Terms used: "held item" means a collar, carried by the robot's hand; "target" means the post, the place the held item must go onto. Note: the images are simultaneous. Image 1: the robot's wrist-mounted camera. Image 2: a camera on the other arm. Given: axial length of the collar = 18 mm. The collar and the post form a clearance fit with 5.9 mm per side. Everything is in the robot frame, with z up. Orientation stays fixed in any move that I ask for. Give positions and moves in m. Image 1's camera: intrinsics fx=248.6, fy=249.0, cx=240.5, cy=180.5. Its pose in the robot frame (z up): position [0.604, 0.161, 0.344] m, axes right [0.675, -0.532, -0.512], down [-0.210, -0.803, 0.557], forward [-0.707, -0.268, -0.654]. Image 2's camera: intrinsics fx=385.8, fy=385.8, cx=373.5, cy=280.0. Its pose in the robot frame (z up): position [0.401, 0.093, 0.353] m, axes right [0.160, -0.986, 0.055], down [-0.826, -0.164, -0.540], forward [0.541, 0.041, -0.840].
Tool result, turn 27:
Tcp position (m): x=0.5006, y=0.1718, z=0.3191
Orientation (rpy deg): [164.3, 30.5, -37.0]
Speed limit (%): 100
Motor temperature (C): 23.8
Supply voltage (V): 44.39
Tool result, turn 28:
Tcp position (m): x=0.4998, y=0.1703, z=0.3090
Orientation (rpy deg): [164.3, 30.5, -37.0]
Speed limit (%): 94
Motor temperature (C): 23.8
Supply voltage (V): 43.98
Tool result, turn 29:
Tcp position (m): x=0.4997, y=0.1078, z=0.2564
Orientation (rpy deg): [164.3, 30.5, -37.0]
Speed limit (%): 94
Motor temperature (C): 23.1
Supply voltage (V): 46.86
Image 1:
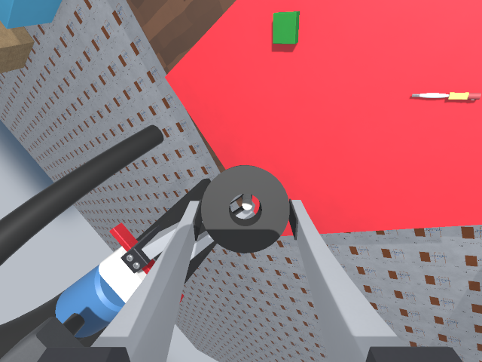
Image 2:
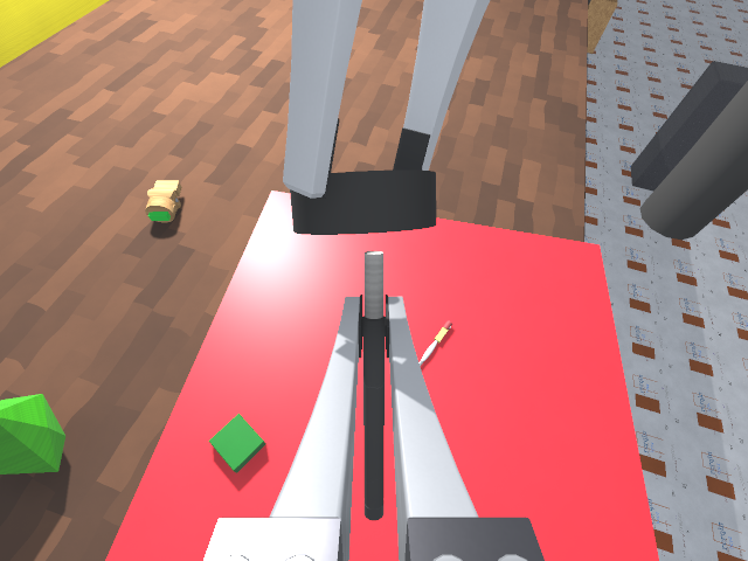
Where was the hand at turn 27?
x=0.5006, y=0.1718, z=0.3191

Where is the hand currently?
x=0.4997, y=0.1078, z=0.2564
